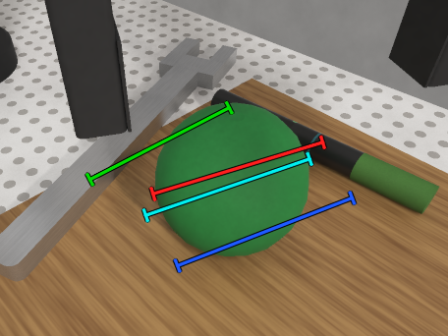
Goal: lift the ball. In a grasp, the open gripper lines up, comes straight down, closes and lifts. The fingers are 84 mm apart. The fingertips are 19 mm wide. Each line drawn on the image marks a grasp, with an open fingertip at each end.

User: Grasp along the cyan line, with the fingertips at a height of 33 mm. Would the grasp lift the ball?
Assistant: Yes
